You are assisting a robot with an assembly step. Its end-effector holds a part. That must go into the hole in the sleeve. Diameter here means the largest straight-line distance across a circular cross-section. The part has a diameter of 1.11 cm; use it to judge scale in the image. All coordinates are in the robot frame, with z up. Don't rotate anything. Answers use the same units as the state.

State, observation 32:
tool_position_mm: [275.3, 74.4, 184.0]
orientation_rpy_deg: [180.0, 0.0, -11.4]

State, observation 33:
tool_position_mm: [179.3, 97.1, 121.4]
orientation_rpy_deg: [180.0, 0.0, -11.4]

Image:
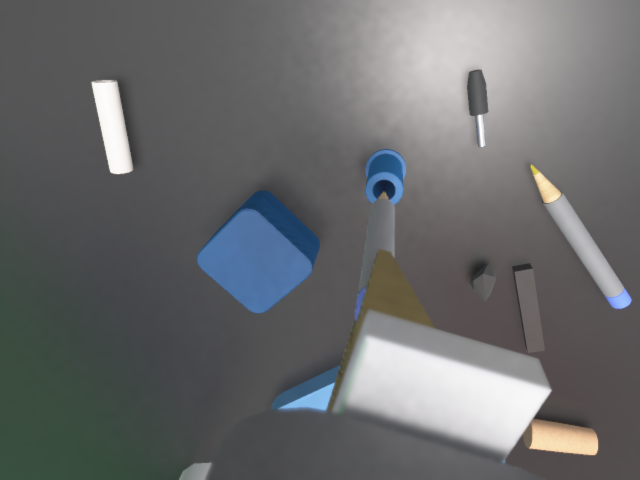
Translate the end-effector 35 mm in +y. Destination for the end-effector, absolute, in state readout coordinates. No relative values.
[179.3, 132.1, 121.4]
